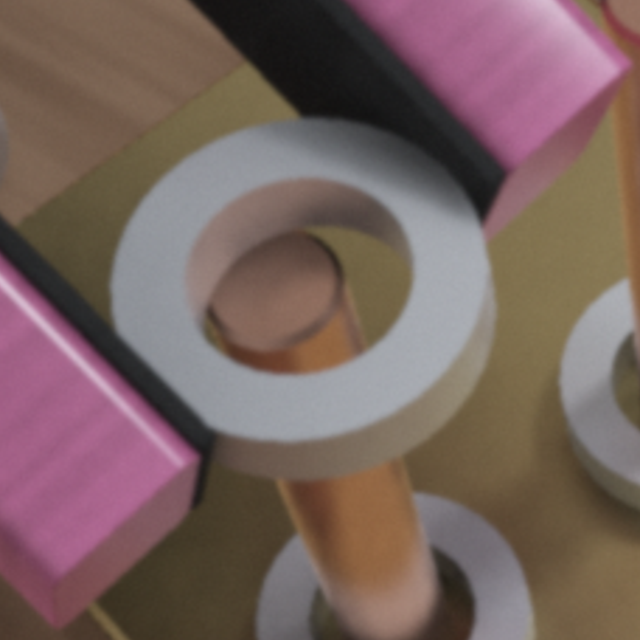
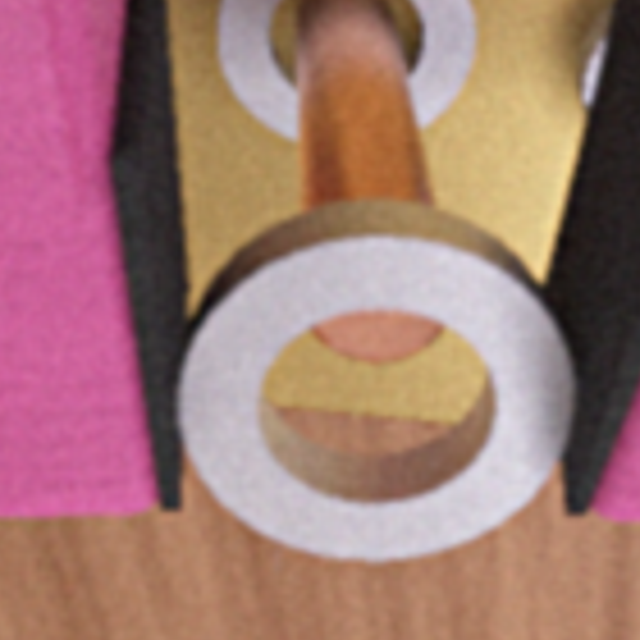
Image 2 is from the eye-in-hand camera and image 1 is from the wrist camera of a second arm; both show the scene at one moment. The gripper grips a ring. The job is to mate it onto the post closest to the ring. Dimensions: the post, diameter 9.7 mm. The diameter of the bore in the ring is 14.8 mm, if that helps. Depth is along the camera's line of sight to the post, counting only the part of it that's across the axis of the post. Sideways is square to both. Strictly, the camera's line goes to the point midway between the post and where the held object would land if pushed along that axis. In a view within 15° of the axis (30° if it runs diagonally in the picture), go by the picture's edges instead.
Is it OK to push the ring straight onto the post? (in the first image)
Not yet. Shift the ring 0.002 m left and 0.004 m away from the camera. Then slide it straight on.
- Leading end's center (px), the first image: [314, 321]
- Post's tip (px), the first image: [271, 283]
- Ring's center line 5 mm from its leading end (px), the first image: [301, 279]
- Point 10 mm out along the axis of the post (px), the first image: [240, 196]
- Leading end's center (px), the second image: [373, 363]
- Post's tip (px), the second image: [379, 303]
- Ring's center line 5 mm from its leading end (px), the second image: [377, 405]
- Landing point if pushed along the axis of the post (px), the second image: [372, 361]
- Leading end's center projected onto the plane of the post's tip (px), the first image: [315, 322]
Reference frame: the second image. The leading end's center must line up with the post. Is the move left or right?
Right
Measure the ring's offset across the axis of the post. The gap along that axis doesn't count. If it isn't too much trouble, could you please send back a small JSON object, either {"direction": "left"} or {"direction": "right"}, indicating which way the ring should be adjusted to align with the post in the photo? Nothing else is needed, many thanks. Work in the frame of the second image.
{"direction": "right"}
